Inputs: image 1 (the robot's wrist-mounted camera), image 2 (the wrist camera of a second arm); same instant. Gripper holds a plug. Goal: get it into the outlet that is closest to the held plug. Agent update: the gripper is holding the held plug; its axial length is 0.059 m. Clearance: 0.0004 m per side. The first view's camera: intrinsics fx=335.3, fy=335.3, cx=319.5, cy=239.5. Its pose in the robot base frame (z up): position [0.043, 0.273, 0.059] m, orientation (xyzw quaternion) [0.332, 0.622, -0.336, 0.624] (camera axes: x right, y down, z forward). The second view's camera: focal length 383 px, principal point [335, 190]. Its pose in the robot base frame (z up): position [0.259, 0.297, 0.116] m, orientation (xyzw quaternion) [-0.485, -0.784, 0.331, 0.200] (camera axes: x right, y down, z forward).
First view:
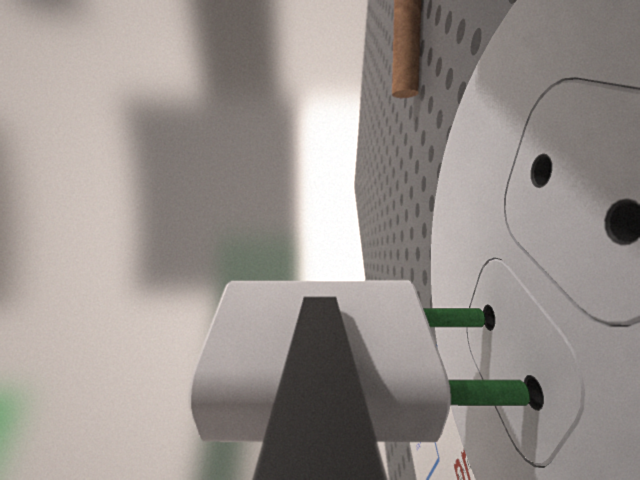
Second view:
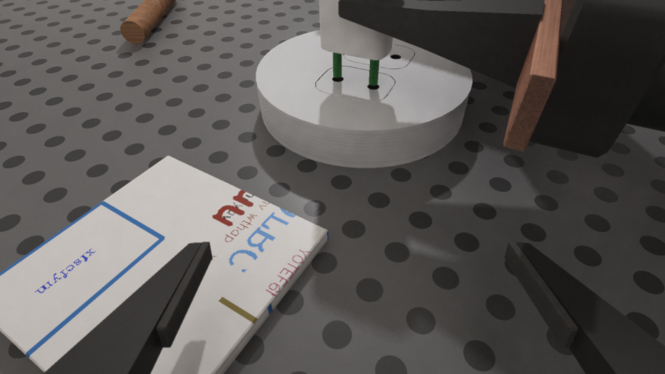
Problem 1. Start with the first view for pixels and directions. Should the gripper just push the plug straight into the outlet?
Yes. It's lined up and straight, so push it straight in.
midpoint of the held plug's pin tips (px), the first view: [500, 350]
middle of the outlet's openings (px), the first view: [508, 350]
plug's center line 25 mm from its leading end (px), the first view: [379, 350]
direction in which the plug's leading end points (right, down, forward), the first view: [1.00, 0.00, -0.01]
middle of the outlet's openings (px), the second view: [355, 82]
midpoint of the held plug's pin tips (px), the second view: [355, 80]
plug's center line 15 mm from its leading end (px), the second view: [355, 50]
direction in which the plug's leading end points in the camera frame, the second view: [0.01, 0.71, 0.71]
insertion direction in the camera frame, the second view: [0.01, 0.71, 0.70]
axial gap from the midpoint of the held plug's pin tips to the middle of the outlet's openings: 0.0014 m
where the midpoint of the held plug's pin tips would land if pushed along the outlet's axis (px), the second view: [354, 82]
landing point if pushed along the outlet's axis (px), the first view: [507, 350]
